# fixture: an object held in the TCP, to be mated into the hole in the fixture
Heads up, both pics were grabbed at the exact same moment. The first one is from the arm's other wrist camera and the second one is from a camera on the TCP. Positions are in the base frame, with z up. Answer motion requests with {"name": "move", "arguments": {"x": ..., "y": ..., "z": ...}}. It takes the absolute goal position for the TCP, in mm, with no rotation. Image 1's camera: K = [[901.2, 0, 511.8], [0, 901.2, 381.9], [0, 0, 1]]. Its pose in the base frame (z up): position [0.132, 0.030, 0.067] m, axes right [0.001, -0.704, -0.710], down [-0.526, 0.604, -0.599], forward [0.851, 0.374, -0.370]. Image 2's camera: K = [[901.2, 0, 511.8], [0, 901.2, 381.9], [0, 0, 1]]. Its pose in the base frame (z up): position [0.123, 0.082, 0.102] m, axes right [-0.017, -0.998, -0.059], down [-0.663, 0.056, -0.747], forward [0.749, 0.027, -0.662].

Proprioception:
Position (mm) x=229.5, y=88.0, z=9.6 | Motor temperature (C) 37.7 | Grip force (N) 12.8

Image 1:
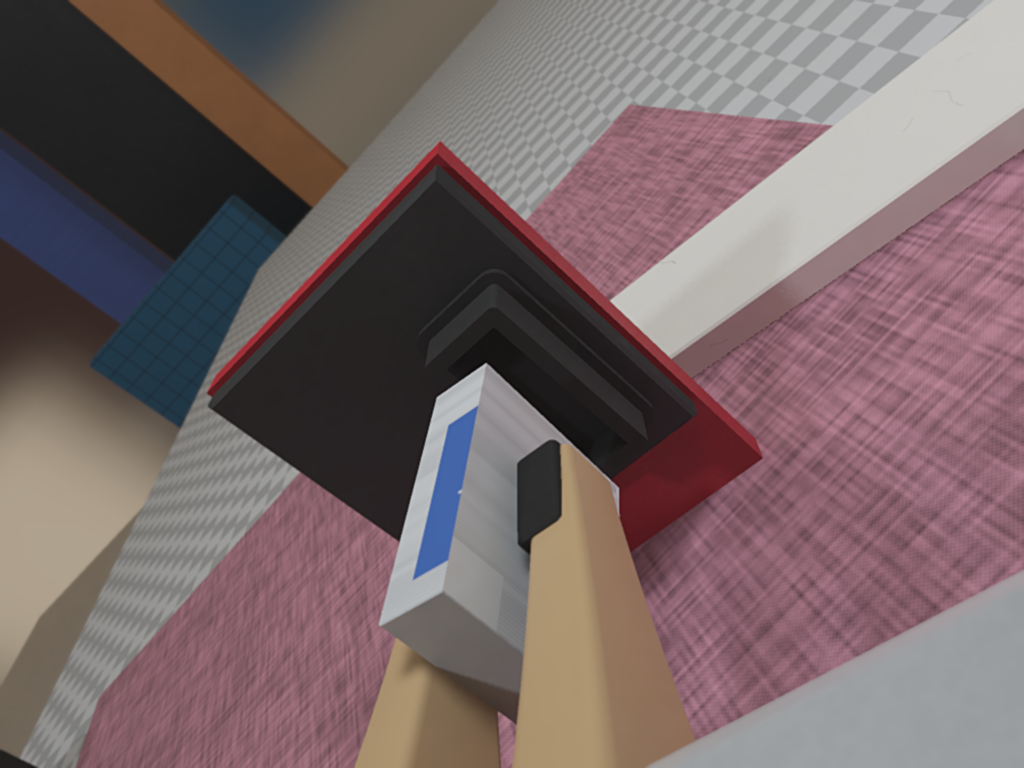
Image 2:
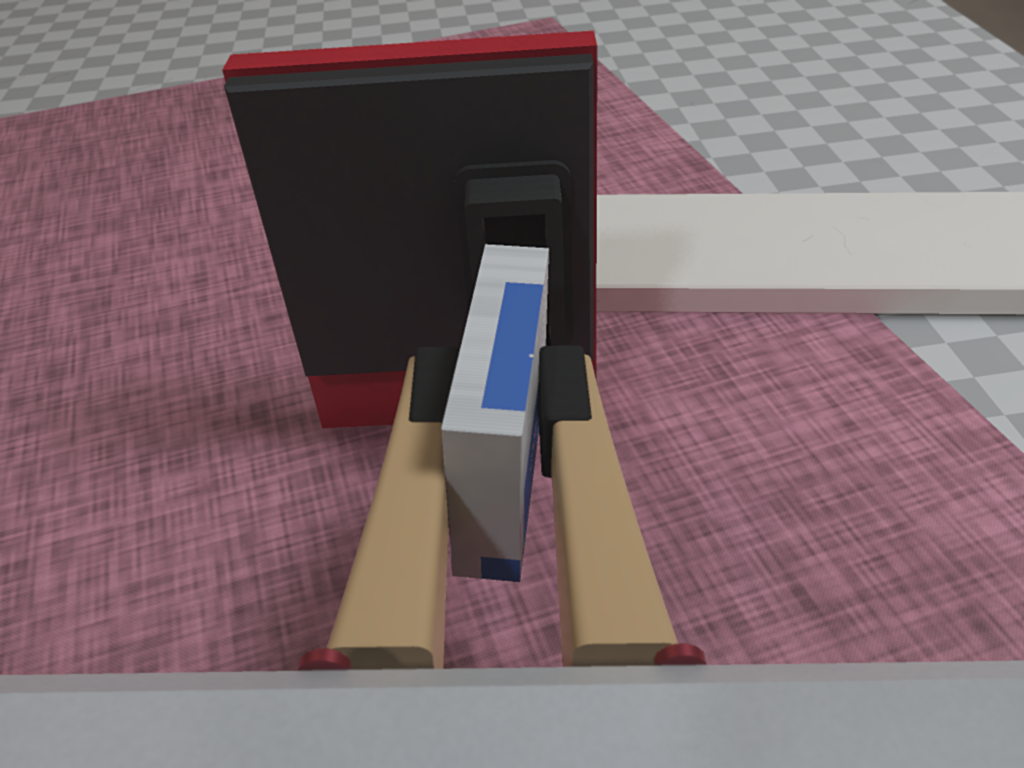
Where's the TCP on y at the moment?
88.0 mm
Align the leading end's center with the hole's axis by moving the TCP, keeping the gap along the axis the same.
{"name": "move", "arguments": {"x": 229.5, "y": 87.5, "z": 7.8}}
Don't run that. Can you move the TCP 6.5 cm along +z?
{"name": "move", "arguments": {"x": 229.5, "y": 88.0, "z": 74.6}}
